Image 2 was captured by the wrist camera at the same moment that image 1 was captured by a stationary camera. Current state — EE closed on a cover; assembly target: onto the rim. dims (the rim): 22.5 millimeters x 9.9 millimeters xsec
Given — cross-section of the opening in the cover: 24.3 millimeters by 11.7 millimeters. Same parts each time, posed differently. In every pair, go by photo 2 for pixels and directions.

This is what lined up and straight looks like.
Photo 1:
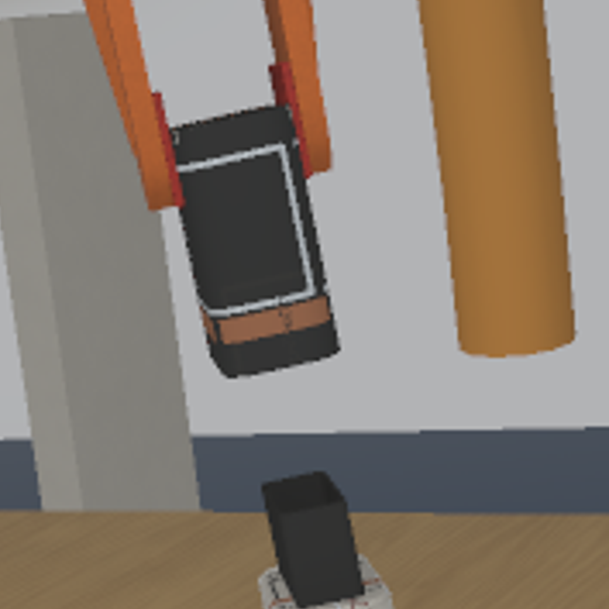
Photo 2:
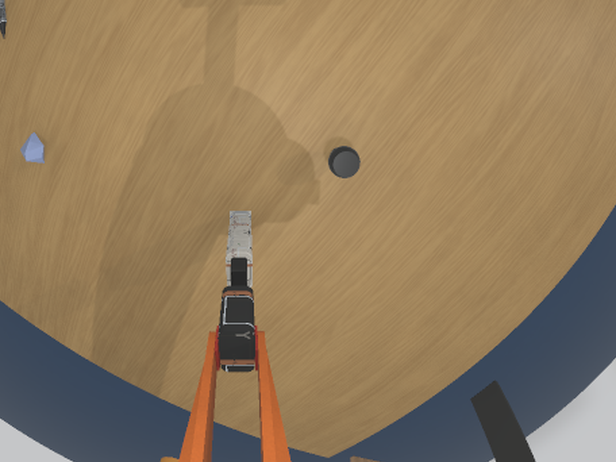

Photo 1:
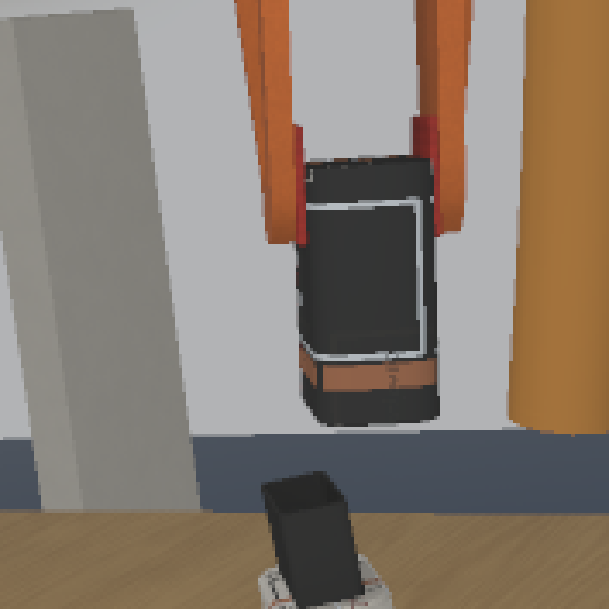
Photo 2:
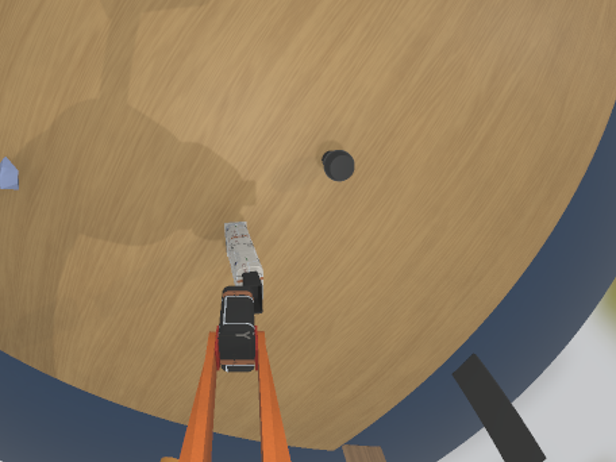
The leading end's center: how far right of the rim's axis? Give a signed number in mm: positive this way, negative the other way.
-10
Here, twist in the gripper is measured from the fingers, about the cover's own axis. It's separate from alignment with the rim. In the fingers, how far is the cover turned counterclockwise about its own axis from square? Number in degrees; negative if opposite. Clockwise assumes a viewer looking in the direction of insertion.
0
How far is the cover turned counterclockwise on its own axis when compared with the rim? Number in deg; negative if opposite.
-2
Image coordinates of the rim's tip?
(254, 300)
